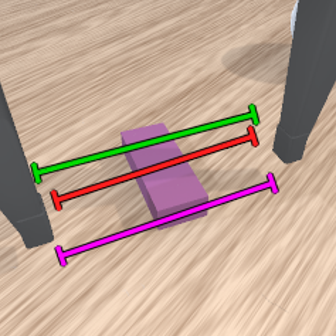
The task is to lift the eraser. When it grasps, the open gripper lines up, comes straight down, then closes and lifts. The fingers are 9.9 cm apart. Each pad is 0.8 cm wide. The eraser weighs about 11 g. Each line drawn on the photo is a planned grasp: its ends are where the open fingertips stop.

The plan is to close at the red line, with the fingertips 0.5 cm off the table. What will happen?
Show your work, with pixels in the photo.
Open fingertips: (56, 200) and (252, 136)
Way in: clear.
The fingers overlap it by 0.7 cm from their tips.
Width at the pads: 2.2 cm
Once gripped, the pads press on it about 5° from head-on.
Weight: about 11 g
Center of mass: (161, 171), 0.4 cm horizontally from the middle of where it's gripped
The pads can hold that.
Answer: It's held firmly, and lifts cleanly.
